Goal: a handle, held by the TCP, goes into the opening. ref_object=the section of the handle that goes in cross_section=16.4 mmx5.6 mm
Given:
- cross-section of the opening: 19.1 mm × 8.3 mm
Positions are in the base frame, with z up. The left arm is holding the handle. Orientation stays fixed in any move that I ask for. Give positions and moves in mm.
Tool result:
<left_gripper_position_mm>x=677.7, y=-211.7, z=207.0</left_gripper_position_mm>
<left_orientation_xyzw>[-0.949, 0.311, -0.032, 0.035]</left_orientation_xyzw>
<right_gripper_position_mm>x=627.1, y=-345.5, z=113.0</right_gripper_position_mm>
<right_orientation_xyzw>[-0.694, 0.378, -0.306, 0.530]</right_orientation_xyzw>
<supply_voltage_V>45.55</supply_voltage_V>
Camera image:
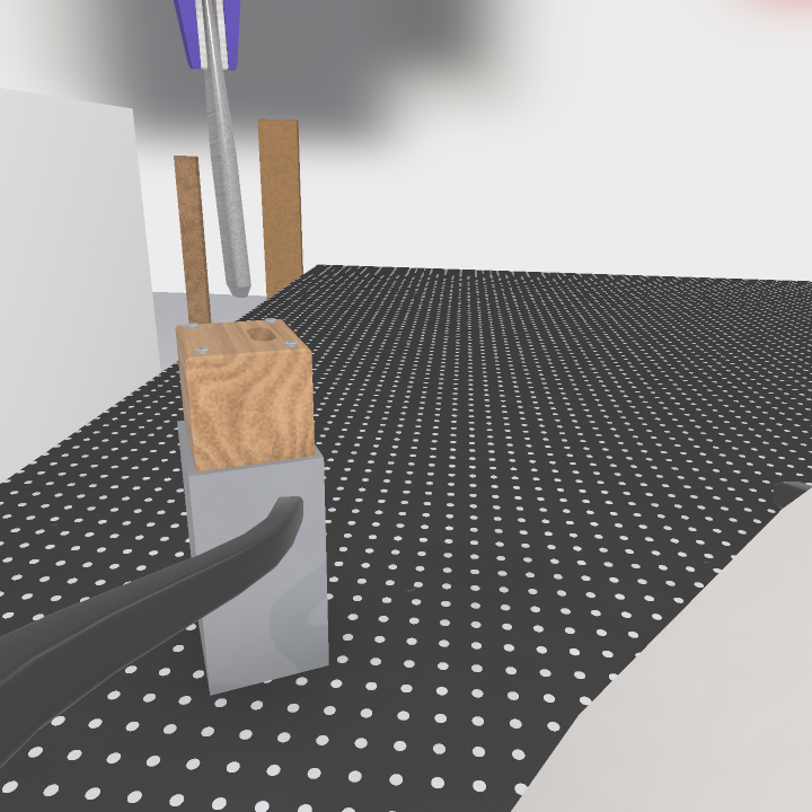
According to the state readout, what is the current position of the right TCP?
x=627.1, y=-345.5, z=113.0
